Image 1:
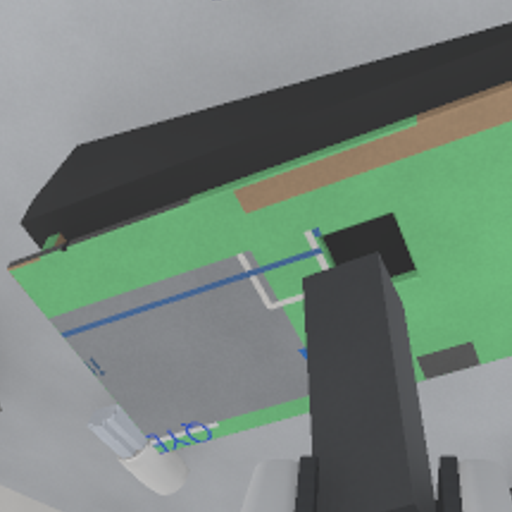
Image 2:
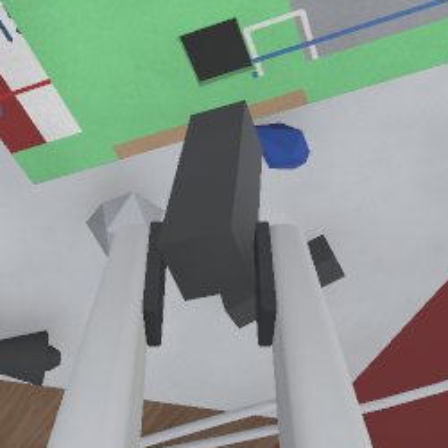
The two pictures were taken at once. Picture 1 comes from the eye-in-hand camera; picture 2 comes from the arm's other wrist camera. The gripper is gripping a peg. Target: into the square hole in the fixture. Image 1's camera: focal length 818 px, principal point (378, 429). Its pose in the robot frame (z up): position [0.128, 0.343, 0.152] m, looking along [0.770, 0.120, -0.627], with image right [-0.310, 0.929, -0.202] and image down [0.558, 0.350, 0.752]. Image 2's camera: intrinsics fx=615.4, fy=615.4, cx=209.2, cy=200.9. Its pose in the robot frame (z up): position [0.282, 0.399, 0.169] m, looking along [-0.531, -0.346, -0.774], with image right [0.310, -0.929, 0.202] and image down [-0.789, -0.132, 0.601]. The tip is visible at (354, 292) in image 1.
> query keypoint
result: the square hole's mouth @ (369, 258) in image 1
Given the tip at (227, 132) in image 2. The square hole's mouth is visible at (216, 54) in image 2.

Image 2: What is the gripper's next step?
Swing the peg's rear end 5° right and 7° to the far side, pivoting on its tip. Move the peg 2 mm left and 8 mm to the near side. Then guide it straight in.
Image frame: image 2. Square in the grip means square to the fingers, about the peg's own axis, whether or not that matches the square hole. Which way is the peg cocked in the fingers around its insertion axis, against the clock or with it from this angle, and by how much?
Against the clock, 20°
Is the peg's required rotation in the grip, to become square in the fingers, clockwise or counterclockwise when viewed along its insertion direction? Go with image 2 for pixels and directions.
Clockwise
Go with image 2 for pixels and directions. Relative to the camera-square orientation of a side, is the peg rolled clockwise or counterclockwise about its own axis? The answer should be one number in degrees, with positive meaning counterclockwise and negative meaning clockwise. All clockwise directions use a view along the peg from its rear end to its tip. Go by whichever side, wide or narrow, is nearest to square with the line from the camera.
26
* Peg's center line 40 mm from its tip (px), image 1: (377, 496)
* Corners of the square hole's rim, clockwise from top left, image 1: (318, 238), (393, 213), (418, 277), (348, 299)
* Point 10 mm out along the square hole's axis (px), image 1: (369, 289)
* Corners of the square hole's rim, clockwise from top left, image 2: (177, 37), (235, 18), (254, 70), (199, 87)
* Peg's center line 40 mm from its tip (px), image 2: (210, 241)
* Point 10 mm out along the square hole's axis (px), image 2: (216, 75)
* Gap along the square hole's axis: 22 mm
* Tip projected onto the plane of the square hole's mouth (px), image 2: (226, 82)
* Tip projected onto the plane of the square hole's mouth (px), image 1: (355, 221)
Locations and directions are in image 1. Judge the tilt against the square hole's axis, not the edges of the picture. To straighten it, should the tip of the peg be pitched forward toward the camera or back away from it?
The tip should be pitched back away from the camera.
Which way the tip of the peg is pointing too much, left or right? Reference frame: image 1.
It points too much to the left.
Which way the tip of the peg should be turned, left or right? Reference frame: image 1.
It should be turned to the right.
